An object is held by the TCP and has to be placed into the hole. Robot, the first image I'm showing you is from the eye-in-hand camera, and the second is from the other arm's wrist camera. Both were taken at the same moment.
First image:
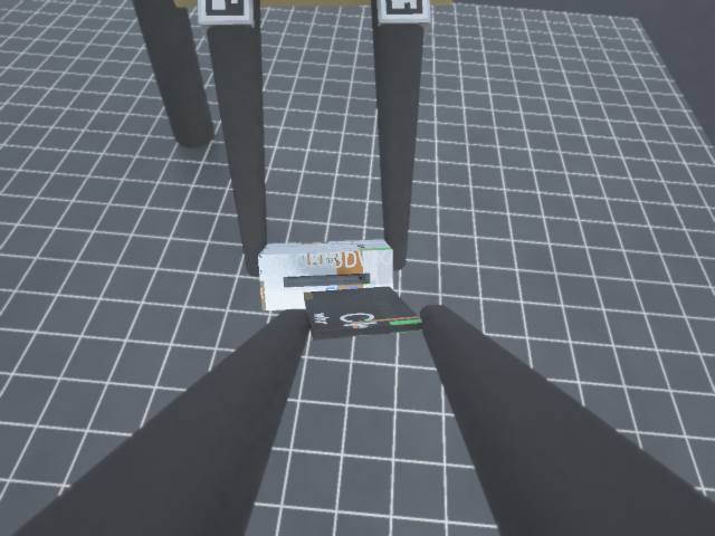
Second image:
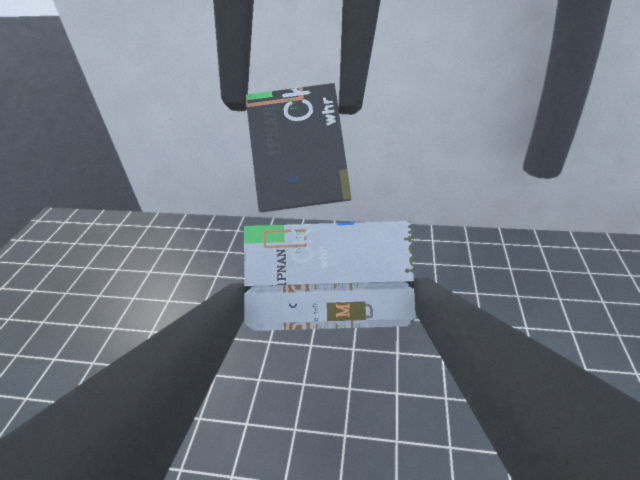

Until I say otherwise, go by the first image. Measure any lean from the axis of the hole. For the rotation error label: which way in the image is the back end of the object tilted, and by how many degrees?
Right, 6.0°
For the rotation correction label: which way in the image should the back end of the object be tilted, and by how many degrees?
Left, 6.0°
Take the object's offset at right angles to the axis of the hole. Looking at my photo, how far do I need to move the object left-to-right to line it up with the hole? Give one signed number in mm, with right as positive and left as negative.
-5 mm
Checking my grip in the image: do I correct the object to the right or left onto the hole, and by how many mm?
Left, 5 mm
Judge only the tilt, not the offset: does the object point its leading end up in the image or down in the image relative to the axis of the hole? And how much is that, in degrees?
up, 0.8°
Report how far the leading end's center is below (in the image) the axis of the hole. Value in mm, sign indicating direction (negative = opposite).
2
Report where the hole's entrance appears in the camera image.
[327, 280]
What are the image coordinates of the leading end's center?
[347, 292]
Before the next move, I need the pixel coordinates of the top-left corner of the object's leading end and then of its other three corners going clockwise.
[303, 292], [389, 285], [389, 293], [303, 299]
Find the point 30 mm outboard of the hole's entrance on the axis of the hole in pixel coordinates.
[326, 309]
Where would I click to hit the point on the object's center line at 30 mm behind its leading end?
[367, 327]
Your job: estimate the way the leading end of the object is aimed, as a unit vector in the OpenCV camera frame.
[-0.17, -0.22, 0.96]
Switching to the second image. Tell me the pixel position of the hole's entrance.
[327, 229]
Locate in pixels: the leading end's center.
[305, 205]
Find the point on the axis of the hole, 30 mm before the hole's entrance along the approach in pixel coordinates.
[323, 114]
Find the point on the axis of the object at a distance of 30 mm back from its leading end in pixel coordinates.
[291, 97]
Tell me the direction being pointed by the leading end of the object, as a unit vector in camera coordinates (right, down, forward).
[0.13, 0.98, -0.13]
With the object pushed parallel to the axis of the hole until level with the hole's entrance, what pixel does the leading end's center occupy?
[306, 231]
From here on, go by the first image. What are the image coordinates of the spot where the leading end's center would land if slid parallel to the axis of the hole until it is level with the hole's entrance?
[346, 287]
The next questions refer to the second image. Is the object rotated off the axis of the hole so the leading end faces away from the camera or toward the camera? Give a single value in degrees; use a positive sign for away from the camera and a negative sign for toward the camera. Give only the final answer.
-1.1
